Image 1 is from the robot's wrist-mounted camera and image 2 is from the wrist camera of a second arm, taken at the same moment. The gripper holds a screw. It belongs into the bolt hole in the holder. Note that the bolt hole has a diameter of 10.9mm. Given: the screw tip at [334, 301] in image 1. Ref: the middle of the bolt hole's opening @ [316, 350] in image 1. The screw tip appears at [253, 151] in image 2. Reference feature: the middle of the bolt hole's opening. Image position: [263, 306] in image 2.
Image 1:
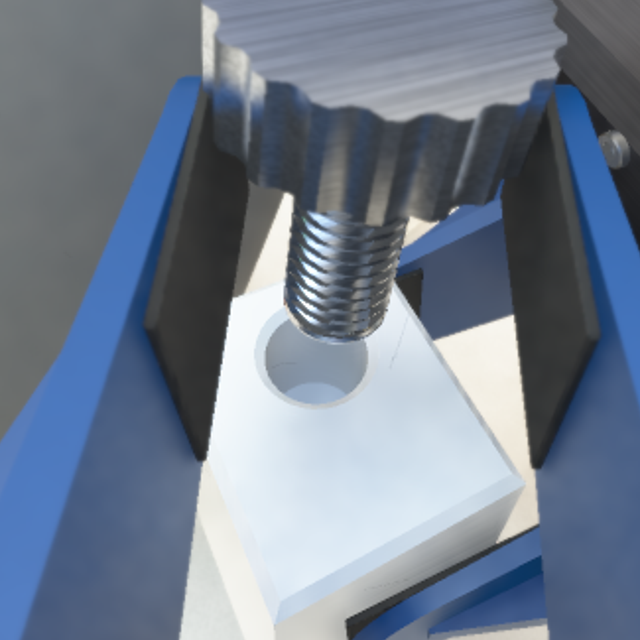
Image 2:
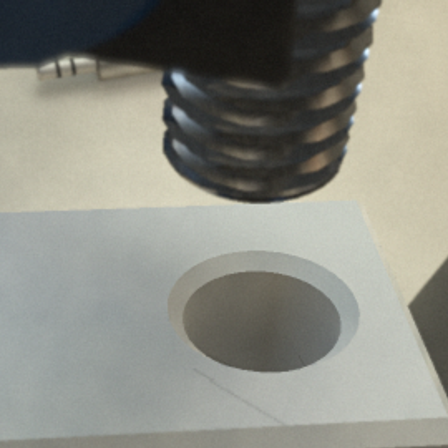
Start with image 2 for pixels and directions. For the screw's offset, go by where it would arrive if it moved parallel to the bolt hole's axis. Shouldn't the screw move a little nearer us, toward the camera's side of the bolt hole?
No

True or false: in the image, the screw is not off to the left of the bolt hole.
False

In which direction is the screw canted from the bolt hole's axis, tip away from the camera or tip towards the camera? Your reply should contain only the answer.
Away

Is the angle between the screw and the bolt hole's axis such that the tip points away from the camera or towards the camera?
Away

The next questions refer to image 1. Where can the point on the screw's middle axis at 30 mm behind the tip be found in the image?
[382, 36]

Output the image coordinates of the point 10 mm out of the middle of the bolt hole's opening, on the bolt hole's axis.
[318, 296]

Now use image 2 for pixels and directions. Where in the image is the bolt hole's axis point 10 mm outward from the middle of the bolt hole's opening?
[280, 158]

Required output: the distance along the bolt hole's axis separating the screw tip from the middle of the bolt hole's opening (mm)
10.8 mm

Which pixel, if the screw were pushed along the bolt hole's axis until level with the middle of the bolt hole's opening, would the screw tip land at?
[239, 315]

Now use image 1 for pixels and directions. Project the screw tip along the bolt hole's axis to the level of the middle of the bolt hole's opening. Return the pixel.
[331, 361]

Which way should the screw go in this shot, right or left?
It should go left.

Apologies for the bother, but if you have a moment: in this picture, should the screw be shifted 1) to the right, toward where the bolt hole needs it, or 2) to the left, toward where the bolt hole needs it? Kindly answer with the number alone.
2
